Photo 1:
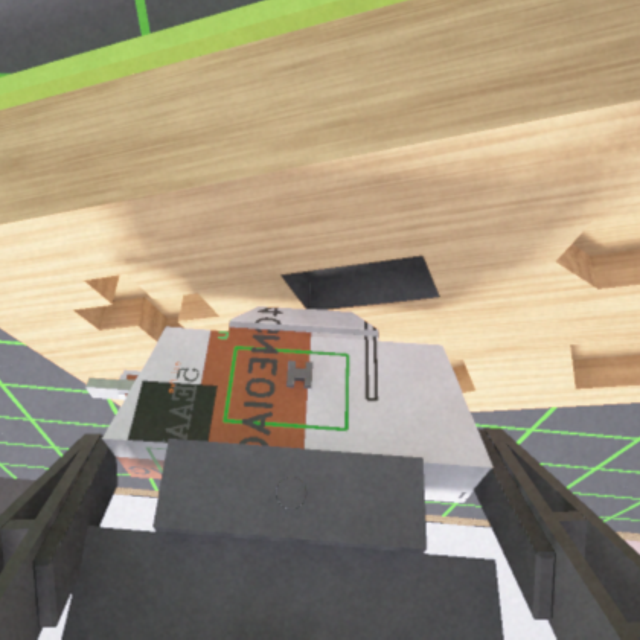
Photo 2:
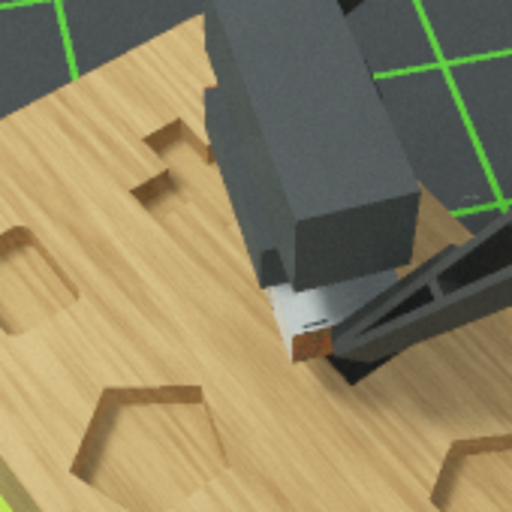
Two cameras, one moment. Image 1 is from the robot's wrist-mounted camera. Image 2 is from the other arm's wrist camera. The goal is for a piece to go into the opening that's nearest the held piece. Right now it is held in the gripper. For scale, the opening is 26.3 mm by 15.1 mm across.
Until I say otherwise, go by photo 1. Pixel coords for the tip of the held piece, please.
[304, 321]
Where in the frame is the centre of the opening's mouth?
[360, 286]
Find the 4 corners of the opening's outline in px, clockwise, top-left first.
[279, 274], [423, 255], [440, 297], [308, 312]
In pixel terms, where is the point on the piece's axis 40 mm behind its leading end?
[288, 566]
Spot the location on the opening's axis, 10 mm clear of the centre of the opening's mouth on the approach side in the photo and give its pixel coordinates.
[360, 336]
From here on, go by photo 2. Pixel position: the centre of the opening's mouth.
[339, 320]
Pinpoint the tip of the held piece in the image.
[298, 272]
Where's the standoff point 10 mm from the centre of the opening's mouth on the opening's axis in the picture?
[341, 292]
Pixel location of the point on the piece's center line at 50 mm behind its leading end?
[304, 109]
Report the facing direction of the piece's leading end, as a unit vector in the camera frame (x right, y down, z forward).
[-0.05, 0.59, 0.81]
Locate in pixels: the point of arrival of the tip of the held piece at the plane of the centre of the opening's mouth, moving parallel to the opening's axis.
[298, 286]
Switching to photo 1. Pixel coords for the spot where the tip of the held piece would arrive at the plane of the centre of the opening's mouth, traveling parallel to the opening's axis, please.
[306, 297]
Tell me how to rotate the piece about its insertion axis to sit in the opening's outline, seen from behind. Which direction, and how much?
Counterclockwise, 20.8 degrees
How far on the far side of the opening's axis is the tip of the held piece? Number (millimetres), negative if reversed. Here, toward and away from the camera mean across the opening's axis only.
5
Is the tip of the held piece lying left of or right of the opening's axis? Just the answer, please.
left
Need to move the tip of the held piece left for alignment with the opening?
no
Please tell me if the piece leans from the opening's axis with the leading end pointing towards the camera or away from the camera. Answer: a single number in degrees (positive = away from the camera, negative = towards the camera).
0.0
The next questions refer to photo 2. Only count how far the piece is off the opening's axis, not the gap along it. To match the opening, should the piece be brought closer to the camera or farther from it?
Closer
